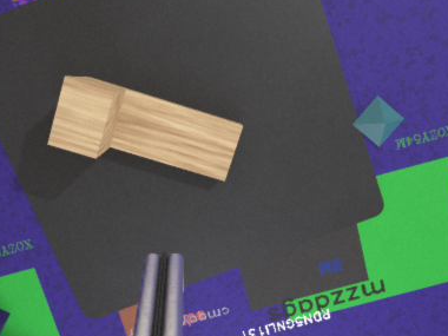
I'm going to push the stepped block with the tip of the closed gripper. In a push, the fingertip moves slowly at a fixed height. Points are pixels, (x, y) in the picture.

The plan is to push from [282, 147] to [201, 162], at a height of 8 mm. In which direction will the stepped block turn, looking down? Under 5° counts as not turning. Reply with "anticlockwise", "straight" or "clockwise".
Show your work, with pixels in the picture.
In the picture, it goes mostly left.
The center of mass is at [130, 123].
The push's line passes below the center of mass.
Pushing left, below the center of mass, turns it clockwise.
Answer: clockwise
